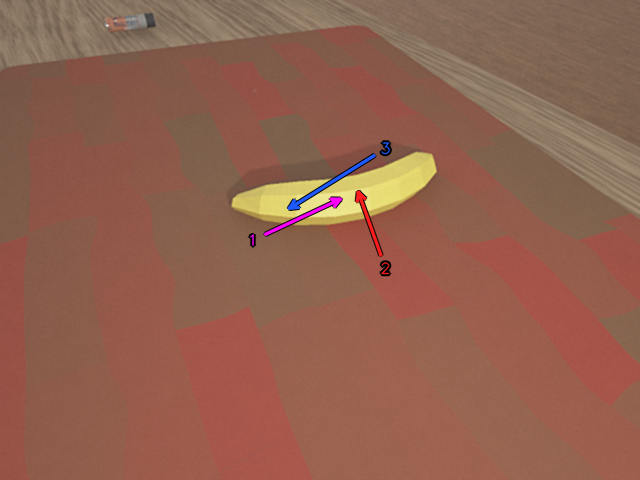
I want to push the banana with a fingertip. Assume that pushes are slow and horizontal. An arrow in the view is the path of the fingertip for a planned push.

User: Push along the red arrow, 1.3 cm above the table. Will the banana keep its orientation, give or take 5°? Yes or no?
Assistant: Yes

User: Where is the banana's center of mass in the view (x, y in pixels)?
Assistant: [355, 191]
